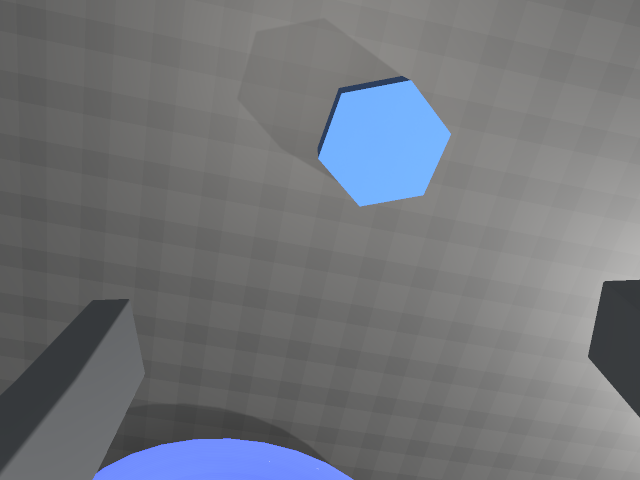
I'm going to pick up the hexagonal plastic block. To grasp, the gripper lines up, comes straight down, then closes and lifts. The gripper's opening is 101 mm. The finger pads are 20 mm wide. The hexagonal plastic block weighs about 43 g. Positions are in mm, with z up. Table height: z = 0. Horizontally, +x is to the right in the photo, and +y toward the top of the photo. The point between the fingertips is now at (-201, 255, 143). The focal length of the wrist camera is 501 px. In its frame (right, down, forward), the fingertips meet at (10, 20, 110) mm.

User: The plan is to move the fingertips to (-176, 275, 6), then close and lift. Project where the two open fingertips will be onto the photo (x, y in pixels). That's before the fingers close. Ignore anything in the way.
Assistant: (281, 132) and (502, 124)

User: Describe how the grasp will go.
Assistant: It's held firmly, and lifts cleanly.
